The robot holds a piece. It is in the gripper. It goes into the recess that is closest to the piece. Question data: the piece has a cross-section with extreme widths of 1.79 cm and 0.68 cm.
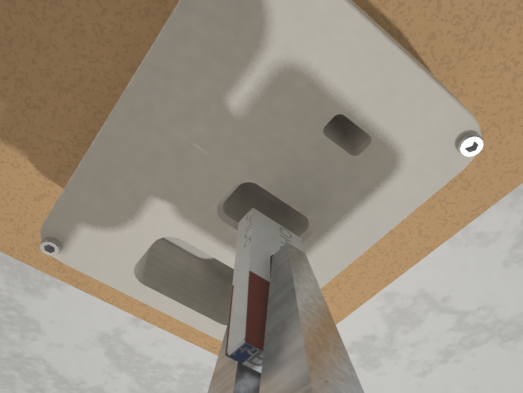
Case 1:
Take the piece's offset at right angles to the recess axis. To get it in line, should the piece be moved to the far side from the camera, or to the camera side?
To the camera side, 1 mm.
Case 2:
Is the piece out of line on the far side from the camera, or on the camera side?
On the far side from the camera, 1 mm.
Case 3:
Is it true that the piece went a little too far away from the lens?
Yes
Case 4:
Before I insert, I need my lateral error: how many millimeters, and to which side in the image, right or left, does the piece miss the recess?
1 mm, right
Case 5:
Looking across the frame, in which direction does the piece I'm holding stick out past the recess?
To the right.
